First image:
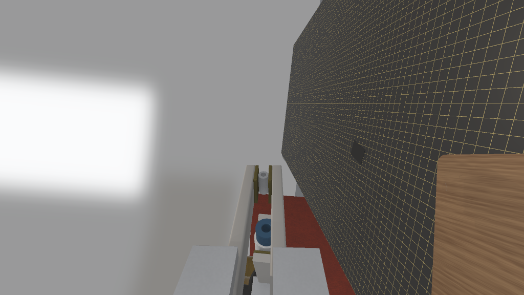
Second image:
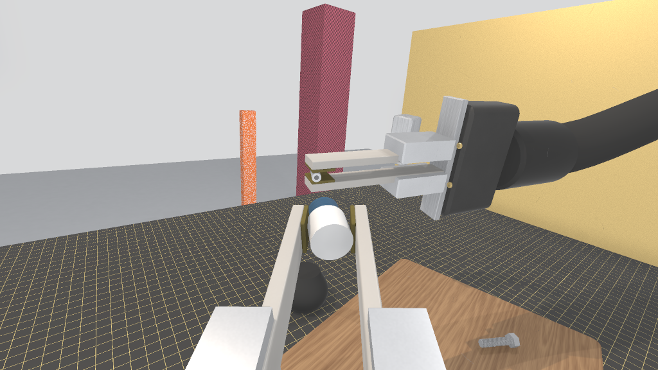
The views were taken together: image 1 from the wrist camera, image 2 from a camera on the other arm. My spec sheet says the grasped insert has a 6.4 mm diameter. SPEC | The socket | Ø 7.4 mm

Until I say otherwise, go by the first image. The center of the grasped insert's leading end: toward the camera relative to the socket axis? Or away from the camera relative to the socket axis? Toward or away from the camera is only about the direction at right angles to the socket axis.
toward
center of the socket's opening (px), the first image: [266, 227]
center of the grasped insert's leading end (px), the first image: [263, 190]
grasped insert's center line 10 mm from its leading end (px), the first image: [263, 179]
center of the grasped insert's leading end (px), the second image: [316, 177]
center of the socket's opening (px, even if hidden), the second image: [323, 210]
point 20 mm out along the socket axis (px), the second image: [318, 194]
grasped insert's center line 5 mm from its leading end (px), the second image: [315, 174]
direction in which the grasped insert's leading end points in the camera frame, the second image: [0.16, 0.41, -0.90]
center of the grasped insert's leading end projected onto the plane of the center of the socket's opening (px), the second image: [326, 209]
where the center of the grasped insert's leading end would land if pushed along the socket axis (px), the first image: [265, 229]
